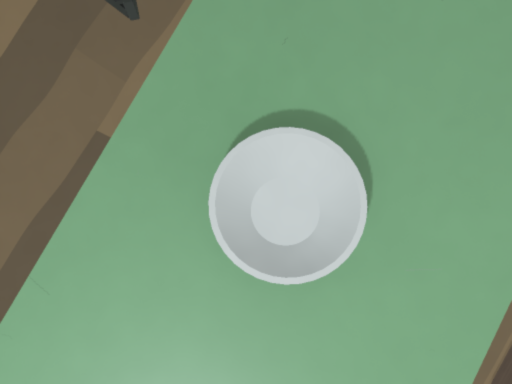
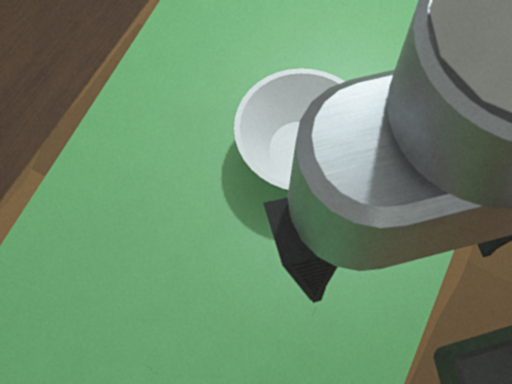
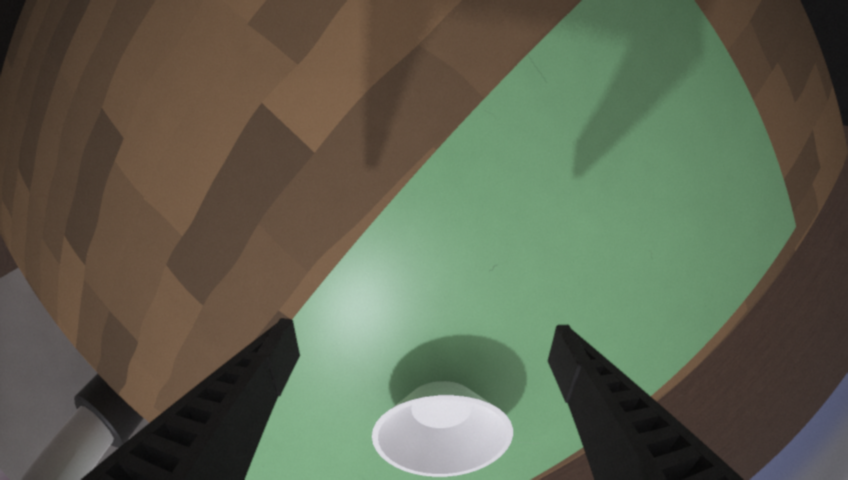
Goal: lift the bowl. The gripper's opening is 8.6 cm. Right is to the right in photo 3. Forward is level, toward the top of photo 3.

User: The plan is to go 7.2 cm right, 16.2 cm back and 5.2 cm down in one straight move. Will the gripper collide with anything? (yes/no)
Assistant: yes
